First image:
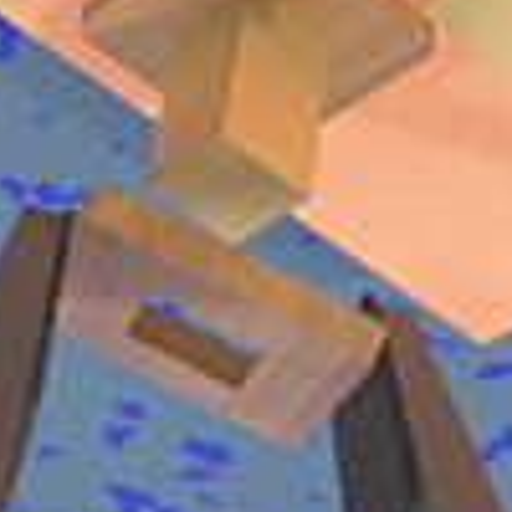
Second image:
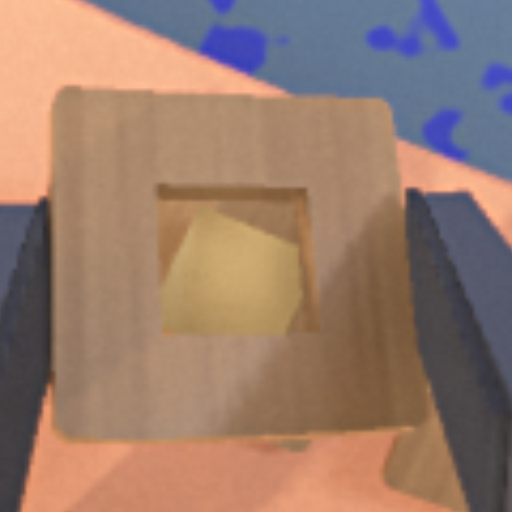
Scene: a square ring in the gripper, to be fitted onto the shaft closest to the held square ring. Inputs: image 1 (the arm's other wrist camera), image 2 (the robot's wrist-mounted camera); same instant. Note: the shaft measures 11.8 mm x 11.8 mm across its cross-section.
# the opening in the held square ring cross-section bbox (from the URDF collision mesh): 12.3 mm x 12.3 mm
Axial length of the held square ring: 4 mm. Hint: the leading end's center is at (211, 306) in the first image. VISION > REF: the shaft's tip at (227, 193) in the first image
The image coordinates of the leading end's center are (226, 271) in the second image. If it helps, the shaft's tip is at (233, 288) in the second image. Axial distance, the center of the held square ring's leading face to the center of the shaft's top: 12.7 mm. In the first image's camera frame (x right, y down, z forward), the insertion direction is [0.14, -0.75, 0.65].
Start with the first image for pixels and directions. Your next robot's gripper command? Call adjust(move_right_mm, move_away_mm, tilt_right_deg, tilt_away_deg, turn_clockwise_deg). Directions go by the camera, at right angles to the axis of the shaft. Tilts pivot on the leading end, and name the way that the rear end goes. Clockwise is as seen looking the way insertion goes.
adjust(-0.3, -1.5, 15, -11, 26)
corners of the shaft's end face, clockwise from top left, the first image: (144, 187), (222, 136), (312, 198), (232, 245)
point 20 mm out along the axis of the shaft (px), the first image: (198, 362)
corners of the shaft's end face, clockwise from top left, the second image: (200, 204), (320, 255), (267, 371), (146, 318)
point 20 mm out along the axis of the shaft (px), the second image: (233, 288)
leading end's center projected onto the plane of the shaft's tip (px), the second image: (226, 273)
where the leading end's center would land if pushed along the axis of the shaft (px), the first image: (229, 202)
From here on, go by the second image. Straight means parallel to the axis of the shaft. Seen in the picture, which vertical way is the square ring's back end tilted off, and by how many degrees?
Up, 14°
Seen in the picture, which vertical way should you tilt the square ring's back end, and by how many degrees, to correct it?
Down, 14°
